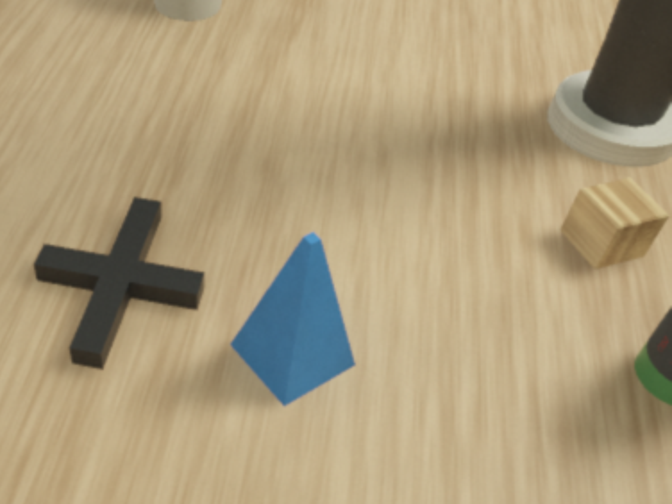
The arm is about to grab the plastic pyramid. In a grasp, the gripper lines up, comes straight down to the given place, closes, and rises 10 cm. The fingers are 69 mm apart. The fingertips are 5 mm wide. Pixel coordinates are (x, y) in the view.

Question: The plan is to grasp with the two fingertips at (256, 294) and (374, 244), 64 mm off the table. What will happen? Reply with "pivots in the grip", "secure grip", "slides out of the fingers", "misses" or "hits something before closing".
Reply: secure grip
